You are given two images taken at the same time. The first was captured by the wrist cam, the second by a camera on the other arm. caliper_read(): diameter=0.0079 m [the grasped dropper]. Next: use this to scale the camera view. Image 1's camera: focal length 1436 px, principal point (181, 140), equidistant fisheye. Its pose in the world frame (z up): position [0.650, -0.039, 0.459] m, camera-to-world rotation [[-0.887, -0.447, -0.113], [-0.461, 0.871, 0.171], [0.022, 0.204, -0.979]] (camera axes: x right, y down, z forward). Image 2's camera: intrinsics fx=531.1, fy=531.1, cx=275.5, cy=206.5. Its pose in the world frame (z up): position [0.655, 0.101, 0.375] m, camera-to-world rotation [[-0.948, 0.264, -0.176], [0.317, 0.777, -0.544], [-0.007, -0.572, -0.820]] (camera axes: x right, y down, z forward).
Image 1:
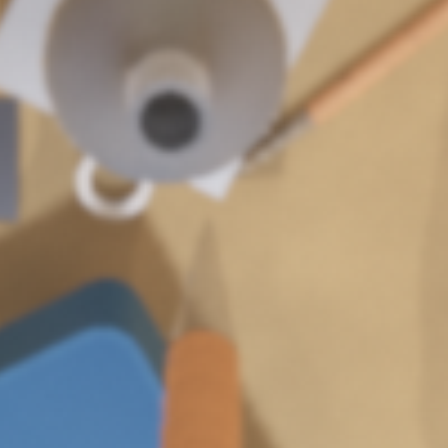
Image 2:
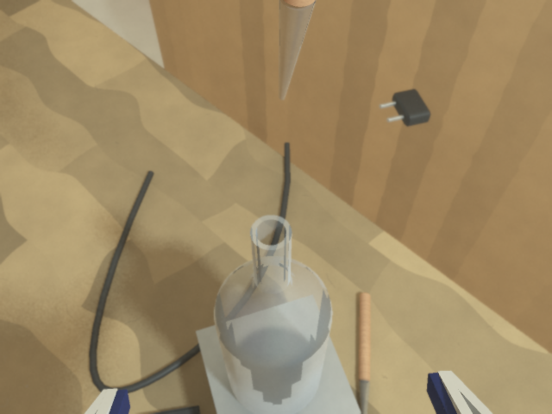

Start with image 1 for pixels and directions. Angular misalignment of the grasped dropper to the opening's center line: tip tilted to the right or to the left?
Right
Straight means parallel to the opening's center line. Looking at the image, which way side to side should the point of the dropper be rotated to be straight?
Left
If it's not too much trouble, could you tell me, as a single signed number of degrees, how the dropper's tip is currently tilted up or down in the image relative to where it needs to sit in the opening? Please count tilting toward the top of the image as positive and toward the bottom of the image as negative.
+10°
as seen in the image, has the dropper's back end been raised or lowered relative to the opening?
it's been lowered.
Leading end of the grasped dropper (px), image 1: (208, 223)
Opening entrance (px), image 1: (170, 121)
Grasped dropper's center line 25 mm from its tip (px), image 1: (204, 314)
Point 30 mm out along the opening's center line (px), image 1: (172, 158)
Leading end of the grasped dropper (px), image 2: (281, 97)
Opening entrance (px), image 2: (271, 232)
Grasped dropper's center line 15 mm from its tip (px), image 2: (287, 59)
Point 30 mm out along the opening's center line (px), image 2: (269, 181)
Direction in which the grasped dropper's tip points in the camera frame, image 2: [-0.09, 0.43, 0.90]
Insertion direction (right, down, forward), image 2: [0.01, 0.57, 0.82]
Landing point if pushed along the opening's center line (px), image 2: (281, 227)
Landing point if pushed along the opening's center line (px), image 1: (193, 128)
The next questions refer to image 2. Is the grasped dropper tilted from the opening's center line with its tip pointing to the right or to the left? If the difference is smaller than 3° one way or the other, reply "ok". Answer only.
Left
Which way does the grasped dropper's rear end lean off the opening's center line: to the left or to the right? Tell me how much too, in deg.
5° right
